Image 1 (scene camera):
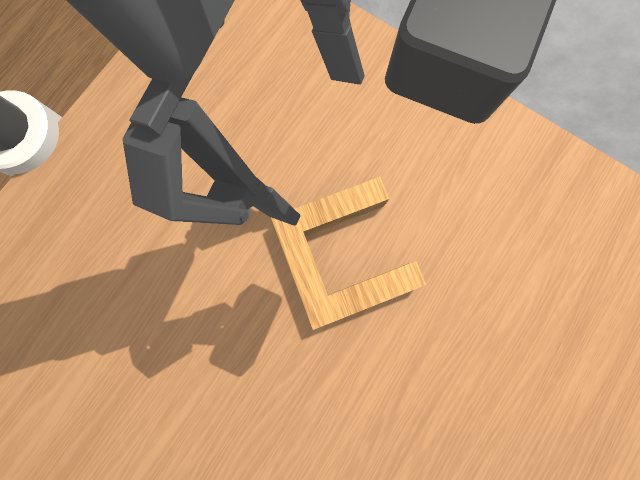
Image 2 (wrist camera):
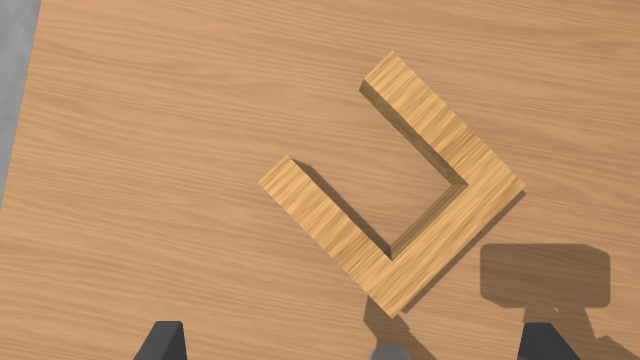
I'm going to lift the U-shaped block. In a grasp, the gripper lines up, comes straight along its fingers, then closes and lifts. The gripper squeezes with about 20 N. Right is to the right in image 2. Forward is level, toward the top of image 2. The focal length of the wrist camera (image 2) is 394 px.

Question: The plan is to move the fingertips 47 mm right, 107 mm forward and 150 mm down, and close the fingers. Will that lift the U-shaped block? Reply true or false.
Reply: true

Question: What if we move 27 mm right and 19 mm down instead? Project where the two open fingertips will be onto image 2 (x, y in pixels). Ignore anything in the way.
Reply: (288, 328) and (569, 329)

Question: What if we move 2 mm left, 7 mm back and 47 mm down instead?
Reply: (221, 319) and (453, 320)

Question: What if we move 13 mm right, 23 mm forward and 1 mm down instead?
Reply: (231, 270) and (558, 271)
